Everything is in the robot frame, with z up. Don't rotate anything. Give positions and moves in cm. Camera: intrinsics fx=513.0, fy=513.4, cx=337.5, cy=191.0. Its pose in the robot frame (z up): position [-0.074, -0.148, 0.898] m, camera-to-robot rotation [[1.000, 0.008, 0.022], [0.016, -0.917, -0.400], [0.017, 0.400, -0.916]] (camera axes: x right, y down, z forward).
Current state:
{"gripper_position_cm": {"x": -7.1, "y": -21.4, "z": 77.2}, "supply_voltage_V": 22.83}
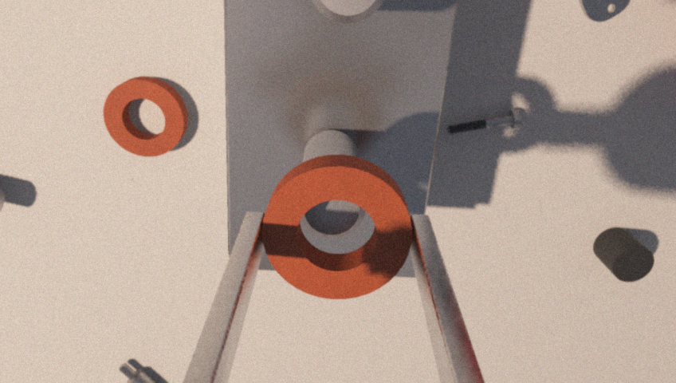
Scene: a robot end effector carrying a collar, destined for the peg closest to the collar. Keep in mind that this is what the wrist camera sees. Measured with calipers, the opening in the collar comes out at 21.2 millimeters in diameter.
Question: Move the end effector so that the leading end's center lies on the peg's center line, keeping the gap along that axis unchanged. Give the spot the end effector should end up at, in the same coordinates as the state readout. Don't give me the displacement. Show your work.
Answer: Now at {"x": -7.1, "y": -21.4, "z": 77.2}
Move by {"x": -0.2, "y": 0.2, "z": 0.0}
x: -7.1 - 0.2 = -7.3
y: -21.4 + 0.2 = -21.2
z: 77.2 + 0.0 = 77.2
Final answer: {"x": -7.3, "y": -21.2, "z": 77.2}

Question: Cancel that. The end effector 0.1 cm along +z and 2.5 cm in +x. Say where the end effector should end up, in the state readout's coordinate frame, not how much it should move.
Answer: {"x": -4.6, "y": -21.4, "z": 77.3}
